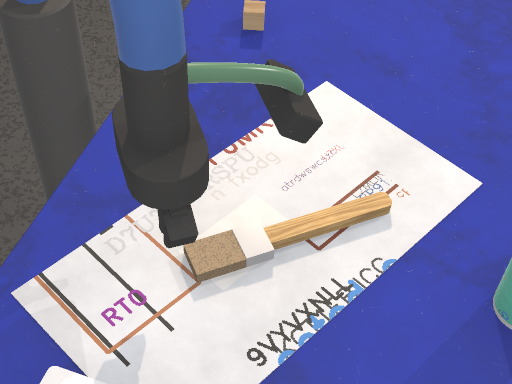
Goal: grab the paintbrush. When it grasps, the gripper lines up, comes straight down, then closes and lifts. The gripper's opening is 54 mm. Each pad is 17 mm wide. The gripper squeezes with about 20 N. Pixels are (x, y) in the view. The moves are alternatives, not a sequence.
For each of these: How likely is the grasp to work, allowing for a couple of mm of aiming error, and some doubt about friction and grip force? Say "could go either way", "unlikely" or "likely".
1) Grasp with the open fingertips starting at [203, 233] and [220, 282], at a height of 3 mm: likely
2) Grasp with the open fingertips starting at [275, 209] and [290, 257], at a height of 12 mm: could go either way
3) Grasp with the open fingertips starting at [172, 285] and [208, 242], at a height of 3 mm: unlikely
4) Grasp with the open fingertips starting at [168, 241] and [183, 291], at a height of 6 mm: unlikely
